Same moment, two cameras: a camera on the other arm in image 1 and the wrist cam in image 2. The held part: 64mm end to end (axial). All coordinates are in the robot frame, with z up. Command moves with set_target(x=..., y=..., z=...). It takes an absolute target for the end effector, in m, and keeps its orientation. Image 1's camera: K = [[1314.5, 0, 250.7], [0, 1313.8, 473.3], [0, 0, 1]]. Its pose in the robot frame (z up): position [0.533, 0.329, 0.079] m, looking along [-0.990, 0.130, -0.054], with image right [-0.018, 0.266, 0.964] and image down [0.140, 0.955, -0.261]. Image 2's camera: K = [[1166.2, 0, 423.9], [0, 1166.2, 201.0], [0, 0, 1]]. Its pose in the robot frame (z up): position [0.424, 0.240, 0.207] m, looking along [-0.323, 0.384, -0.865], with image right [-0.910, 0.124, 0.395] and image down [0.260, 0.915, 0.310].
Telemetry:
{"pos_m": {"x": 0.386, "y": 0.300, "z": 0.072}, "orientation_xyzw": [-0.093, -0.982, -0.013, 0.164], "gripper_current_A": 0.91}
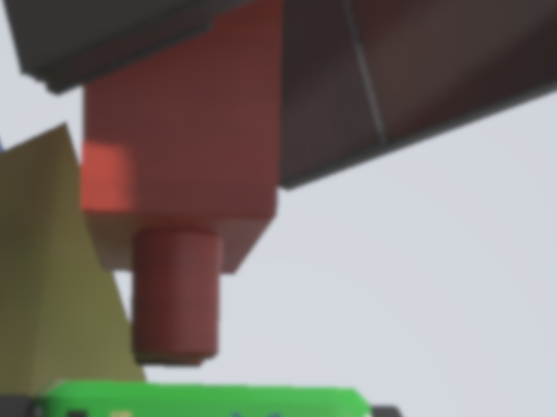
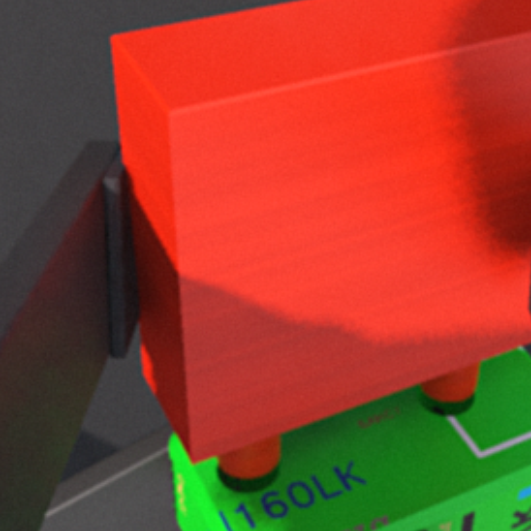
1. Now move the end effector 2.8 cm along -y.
set_target(x=0.386, y=0.272, z=0.072)
